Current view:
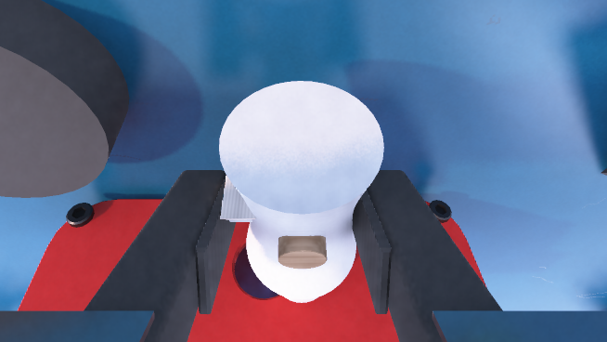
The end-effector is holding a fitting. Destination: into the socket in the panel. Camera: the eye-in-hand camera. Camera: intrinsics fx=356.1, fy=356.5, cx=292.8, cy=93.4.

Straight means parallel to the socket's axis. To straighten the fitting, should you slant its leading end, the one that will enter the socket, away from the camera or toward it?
toward

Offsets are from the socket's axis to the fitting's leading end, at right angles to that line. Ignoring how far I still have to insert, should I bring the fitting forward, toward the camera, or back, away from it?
I should bring it back.

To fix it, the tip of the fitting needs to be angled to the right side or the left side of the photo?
It needs to be angled to the left side.

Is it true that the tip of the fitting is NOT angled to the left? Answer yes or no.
yes

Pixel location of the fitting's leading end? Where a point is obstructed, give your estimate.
[301, 269]

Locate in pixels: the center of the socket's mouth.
[265, 264]

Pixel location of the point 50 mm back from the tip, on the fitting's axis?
[301, 155]

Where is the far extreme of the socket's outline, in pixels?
[269, 234]

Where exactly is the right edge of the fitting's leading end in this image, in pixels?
[329, 272]

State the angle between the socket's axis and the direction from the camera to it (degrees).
22 degrees

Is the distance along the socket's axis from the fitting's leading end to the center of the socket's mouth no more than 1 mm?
Yes

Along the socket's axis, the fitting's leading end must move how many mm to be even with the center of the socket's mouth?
0.8 mm
